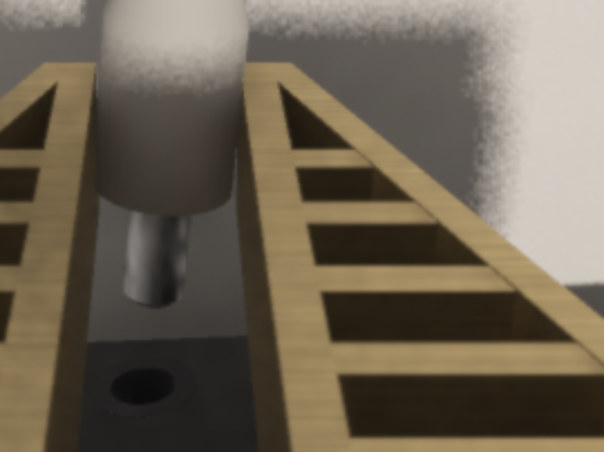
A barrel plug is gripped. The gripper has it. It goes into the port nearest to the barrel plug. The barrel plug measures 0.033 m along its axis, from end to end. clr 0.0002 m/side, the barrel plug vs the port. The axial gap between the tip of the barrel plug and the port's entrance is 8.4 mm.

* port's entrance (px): (143, 386)
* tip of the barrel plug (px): (153, 297)
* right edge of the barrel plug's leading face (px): (174, 298)
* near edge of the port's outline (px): (145, 404)
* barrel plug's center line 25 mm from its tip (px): (175, 31)
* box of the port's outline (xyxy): [110, 368, 175, 405]
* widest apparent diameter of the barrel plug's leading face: 43 px
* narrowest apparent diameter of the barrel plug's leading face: 21 px
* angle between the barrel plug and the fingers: 92.3°
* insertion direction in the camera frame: [0.09, 0.91, 0.40]
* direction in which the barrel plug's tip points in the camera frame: [-0.08, 0.92, 0.38]
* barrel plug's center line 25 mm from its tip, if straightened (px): (124, 34)
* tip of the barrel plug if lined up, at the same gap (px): (133, 306)
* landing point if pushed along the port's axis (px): (161, 377)
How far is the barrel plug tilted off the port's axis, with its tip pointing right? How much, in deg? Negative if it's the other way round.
-9.7
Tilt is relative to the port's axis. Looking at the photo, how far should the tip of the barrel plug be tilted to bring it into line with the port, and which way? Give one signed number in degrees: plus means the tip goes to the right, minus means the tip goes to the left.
9.7°
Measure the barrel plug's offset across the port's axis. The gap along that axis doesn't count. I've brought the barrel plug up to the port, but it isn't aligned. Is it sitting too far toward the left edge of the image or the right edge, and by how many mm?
The right edge, 1.8 mm
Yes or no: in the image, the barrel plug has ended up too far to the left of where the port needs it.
No
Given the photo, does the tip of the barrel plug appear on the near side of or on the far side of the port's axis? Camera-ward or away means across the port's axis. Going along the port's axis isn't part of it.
far side
